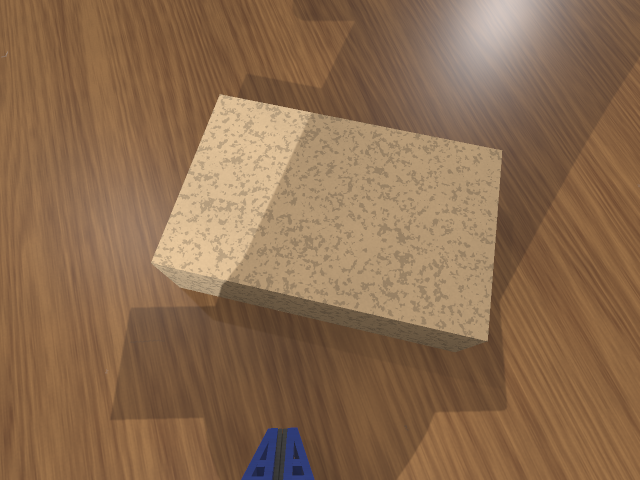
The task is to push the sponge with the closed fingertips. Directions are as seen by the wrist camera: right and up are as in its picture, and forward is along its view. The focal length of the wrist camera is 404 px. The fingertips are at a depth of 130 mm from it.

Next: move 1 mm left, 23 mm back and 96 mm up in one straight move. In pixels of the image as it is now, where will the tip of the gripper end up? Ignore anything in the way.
(269, 112)

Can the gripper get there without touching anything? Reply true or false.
true
